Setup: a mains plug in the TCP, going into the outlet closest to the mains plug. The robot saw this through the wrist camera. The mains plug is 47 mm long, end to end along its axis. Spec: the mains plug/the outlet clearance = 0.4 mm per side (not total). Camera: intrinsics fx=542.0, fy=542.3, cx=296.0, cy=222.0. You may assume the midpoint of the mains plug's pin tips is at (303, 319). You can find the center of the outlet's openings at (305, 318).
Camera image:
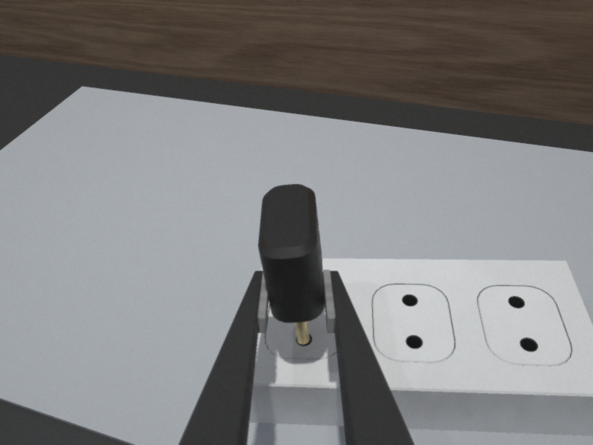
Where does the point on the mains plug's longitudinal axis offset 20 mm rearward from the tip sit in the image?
(297, 278)
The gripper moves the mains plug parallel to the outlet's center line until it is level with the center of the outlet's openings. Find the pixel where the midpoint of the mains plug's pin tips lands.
(304, 332)
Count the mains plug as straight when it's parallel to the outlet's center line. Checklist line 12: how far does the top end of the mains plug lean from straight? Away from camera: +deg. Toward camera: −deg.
4°
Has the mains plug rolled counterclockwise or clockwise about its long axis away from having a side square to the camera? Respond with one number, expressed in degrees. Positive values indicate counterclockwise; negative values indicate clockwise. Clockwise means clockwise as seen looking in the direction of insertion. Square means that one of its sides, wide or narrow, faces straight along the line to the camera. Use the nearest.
-6
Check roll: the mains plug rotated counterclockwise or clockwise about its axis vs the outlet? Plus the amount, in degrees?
4° counterclockwise
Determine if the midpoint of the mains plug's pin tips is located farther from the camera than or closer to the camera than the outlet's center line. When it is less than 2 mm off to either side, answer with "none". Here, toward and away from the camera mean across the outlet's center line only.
closer
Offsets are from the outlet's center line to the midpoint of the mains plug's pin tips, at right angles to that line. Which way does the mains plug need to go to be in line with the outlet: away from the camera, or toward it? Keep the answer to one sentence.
It needs to go away from the camera.
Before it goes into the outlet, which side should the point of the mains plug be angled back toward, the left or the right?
It should be angled back toward the left.
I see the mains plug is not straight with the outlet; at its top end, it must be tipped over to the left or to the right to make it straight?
It must be tipped to the right.
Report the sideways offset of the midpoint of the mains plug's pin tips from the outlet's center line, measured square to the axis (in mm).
7
